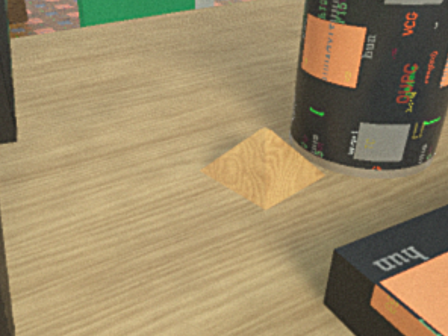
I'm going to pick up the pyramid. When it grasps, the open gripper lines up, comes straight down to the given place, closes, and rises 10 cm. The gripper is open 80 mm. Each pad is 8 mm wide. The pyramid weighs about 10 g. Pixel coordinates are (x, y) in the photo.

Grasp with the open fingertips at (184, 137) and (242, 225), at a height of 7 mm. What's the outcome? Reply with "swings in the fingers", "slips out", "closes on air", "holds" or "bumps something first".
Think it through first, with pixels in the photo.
Way in: clear.
Between the pads: nothing. They close 5 mm short of it.
Answer: closes on air
